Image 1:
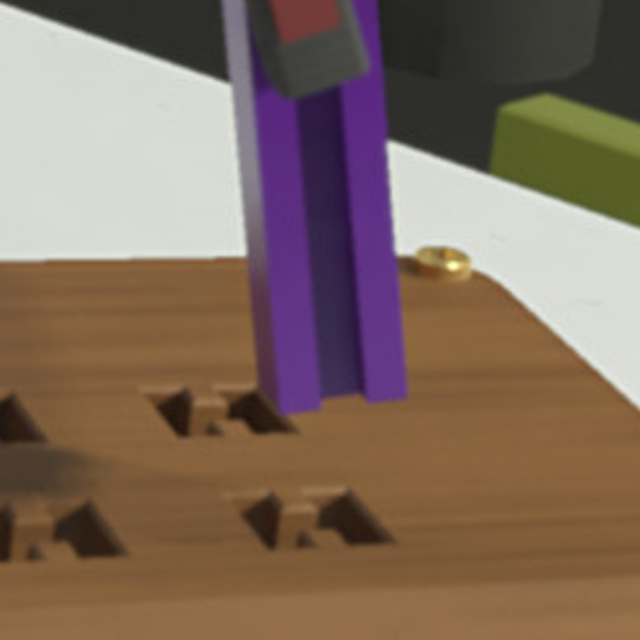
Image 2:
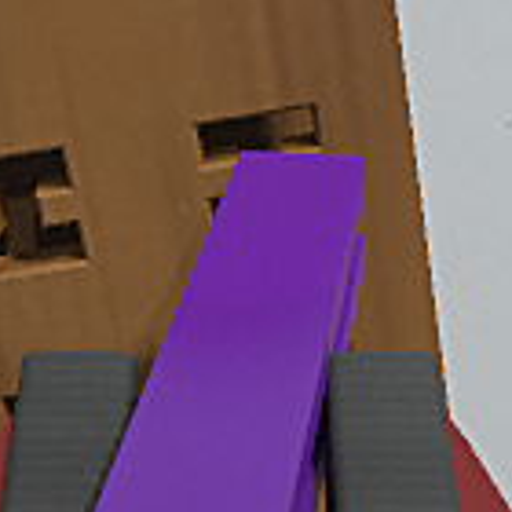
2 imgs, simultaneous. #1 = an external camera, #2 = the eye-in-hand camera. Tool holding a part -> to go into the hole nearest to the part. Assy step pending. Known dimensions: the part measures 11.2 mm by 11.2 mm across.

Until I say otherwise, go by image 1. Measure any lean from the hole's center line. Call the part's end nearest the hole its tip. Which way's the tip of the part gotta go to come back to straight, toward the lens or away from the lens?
Away

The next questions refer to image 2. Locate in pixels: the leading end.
[302, 210]

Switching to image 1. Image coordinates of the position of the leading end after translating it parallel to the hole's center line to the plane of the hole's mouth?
[314, 532]

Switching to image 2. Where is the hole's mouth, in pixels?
[263, 174]

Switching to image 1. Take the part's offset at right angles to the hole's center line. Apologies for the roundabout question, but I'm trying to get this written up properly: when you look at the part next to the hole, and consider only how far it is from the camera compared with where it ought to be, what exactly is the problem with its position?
It's too close to the camera

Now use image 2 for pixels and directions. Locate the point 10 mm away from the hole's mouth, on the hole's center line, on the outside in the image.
[265, 199]

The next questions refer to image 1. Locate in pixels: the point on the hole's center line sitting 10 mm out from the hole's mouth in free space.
[321, 414]

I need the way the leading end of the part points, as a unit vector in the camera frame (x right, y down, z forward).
[0.08, 0.96, 0.26]

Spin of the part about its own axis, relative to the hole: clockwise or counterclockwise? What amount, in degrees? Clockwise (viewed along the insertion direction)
10° clockwise

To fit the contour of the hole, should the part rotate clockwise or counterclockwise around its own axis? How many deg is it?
10° counterclockwise

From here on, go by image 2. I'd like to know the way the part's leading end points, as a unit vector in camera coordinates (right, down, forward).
[0.16, -0.49, 0.86]

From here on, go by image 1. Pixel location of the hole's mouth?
[308, 517]

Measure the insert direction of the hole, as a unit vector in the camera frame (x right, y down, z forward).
[-0.11, 0.92, 0.38]

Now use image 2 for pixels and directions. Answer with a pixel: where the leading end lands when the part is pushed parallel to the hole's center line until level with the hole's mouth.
[296, 176]

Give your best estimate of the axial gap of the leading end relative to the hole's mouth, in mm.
13

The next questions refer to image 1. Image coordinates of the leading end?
[331, 392]

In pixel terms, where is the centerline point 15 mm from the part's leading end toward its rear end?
[317, 224]

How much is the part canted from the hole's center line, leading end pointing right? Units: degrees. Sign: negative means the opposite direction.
+12

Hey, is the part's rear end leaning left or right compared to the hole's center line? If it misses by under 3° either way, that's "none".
left
